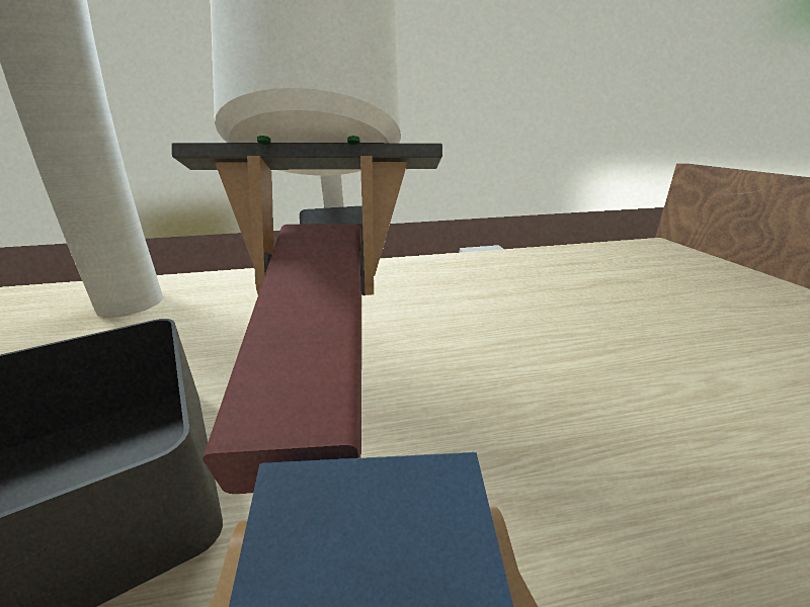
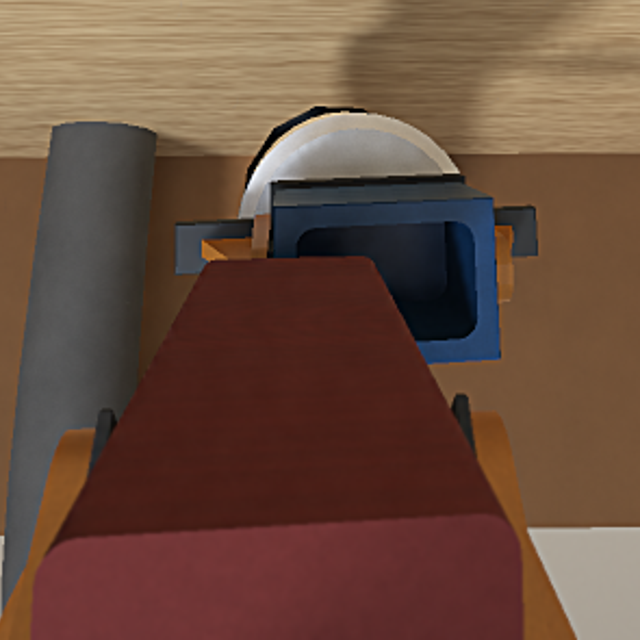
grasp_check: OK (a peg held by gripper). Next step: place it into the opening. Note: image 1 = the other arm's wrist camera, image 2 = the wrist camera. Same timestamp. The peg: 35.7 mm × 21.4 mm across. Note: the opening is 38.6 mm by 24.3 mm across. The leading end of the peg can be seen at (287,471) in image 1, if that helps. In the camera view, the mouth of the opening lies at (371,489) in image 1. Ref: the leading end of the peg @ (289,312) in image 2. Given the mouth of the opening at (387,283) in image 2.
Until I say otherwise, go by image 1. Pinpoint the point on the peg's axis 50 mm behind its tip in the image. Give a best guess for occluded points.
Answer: (309,330)
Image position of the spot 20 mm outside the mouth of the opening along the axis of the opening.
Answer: (370,419)
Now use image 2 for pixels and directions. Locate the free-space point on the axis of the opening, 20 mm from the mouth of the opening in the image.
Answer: (399,306)
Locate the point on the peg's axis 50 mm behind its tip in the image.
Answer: (287,400)
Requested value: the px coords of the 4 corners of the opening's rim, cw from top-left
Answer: (295,228), (473,220), (478,338), (296,349)
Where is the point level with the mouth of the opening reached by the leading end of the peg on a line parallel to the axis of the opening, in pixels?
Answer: (289,307)
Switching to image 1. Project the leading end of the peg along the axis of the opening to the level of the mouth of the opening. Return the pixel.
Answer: (284,488)
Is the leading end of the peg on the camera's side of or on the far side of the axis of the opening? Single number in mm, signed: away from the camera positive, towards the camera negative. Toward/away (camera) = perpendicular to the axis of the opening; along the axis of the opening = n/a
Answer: -1.5
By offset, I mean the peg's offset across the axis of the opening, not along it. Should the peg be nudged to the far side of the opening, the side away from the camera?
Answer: Yes
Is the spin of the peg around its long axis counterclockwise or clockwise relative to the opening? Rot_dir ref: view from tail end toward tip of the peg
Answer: Clockwise
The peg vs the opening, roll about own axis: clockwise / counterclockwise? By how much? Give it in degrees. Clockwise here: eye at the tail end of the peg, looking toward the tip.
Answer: Clockwise, 2°
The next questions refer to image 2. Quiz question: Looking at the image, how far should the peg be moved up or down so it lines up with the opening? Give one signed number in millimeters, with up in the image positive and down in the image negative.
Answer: +4.3 mm
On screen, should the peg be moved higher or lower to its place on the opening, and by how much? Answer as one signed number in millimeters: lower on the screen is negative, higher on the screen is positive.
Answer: +4.3 mm
